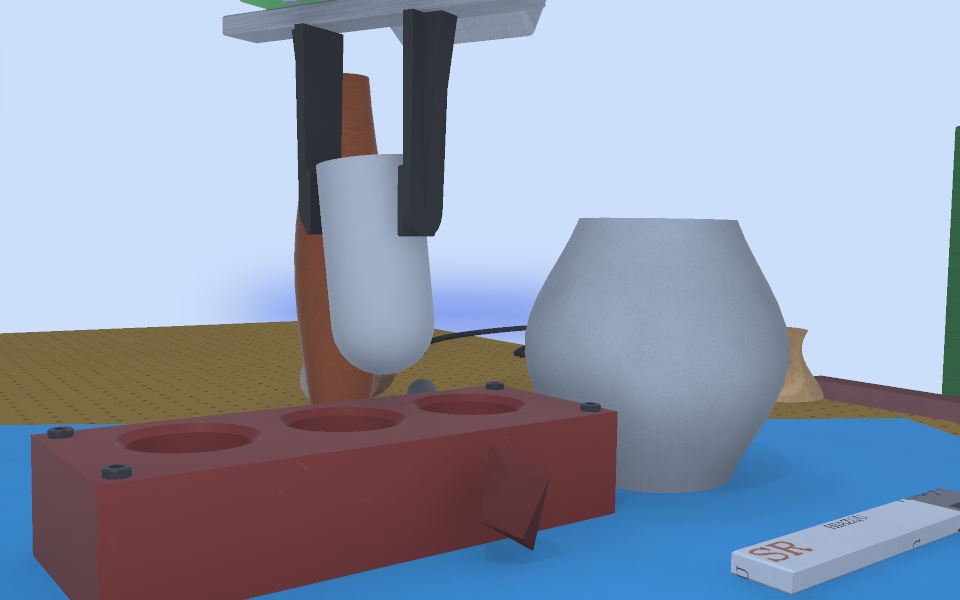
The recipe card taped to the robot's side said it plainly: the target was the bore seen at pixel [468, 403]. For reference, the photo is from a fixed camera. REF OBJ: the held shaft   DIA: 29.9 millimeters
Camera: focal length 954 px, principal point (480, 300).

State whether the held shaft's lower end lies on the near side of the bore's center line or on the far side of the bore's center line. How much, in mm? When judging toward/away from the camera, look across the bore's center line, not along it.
near side, 2.5 mm
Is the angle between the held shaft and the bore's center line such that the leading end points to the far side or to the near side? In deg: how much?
near side, 3 degrees
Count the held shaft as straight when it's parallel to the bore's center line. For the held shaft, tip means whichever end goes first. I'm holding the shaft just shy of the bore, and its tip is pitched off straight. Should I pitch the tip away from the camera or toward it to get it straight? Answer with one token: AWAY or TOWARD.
AWAY
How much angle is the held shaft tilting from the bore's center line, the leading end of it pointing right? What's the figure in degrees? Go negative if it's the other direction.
6
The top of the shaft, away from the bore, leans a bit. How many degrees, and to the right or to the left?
6° to the left
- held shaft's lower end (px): (388, 373)
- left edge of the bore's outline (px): (417, 403)
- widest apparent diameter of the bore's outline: 102 px
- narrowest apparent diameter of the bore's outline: 18 px
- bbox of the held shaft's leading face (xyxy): [377, 372, 398, 374]
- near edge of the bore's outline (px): (470, 413)
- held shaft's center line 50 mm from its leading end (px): (371, 202)
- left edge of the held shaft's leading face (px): (377, 374)
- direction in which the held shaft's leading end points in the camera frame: [0.09, 1.00, 0.02]
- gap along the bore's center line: 9.2 mm
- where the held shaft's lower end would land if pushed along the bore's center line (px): (387, 404)
